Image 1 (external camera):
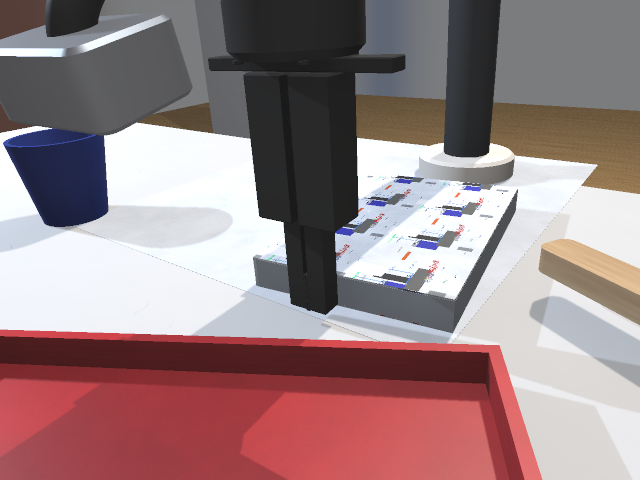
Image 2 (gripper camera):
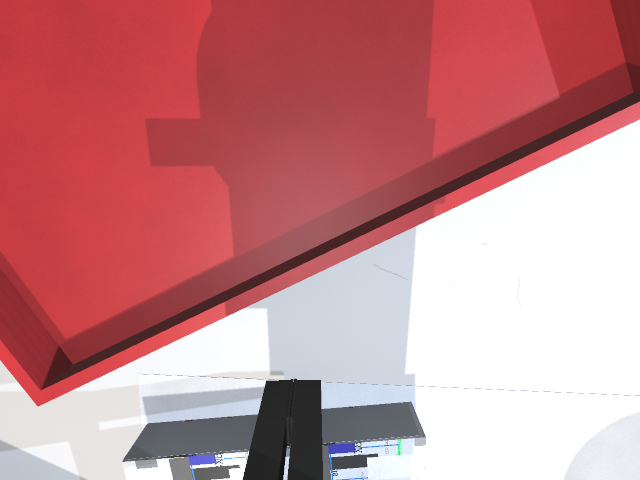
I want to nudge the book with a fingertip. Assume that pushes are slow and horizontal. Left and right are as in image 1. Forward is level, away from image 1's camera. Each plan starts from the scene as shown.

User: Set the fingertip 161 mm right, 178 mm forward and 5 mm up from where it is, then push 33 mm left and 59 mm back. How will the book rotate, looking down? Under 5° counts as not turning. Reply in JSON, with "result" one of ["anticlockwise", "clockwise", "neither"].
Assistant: {"result": "clockwise"}

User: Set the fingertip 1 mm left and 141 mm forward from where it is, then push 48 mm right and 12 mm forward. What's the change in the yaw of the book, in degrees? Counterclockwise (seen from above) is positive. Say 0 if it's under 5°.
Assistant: -18

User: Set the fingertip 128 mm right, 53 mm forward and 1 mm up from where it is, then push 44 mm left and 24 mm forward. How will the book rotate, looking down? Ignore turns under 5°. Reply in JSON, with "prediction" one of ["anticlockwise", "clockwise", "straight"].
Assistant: {"prediction": "straight"}

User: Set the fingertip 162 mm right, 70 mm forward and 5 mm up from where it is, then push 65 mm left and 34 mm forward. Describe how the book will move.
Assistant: It slides, and turns counterclockwise by about 15° (seen from above).

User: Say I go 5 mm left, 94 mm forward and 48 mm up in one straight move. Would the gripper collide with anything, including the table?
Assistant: Yes

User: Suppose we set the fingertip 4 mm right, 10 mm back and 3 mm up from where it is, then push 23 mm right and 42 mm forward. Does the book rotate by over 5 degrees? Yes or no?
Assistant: No

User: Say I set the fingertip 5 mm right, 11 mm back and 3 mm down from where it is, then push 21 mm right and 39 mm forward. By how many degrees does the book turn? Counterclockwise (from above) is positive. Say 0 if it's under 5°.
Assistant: 0

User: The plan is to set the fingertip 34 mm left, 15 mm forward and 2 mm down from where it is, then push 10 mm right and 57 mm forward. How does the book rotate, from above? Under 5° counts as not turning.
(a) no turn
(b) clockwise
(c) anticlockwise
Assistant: b

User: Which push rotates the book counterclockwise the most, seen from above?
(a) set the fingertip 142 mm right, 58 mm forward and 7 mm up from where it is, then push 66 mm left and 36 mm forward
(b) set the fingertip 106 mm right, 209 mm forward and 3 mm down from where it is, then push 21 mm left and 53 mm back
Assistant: (a)
